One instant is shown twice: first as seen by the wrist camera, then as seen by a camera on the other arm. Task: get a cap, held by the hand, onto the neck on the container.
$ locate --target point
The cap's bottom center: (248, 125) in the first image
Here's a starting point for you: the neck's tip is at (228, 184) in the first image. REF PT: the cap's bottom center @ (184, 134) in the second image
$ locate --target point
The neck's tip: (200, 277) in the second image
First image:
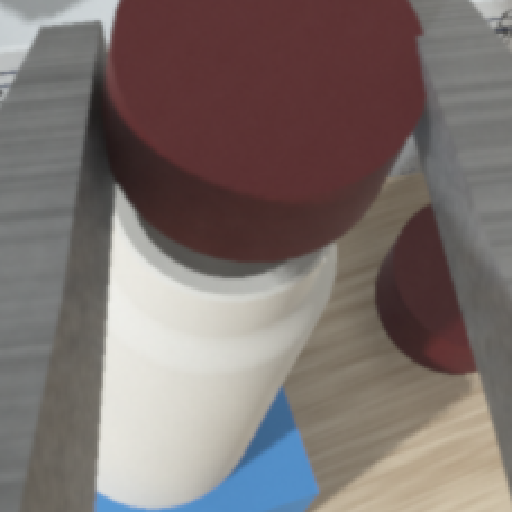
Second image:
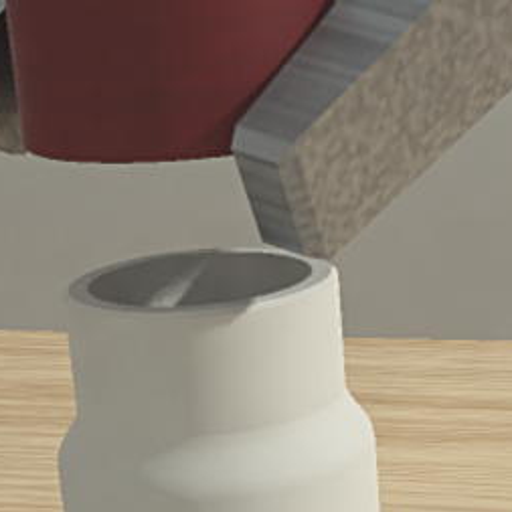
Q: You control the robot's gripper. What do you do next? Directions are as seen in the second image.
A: It's lined up and straight, so guide it straight on.
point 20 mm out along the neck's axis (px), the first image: (258, 92)
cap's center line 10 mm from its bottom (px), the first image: (264, 75)
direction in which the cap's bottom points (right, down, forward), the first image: [-0.20, 0.54, 0.82]
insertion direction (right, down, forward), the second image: [0.07, 0.92, 0.39]
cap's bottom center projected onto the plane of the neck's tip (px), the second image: (198, 278)
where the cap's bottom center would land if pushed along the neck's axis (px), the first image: (229, 183)
